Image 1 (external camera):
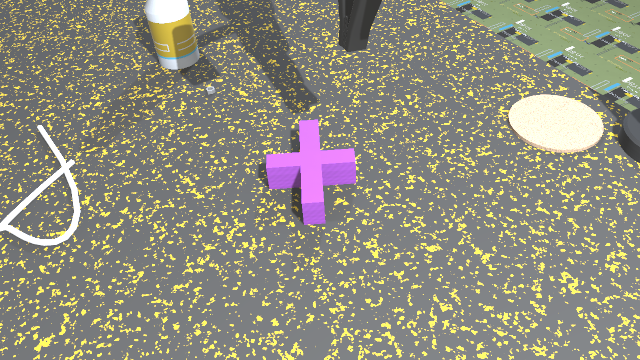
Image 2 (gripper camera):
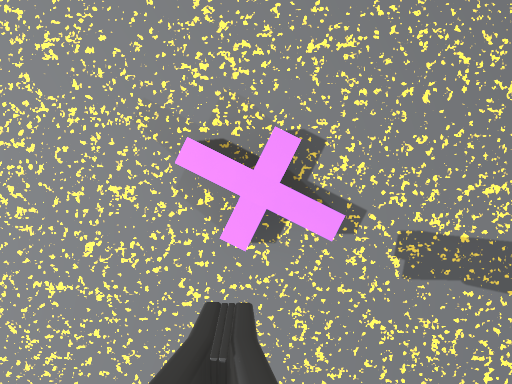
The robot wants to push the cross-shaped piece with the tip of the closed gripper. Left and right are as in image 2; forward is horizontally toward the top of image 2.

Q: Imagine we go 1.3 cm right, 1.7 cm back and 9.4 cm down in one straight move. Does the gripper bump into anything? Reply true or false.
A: false
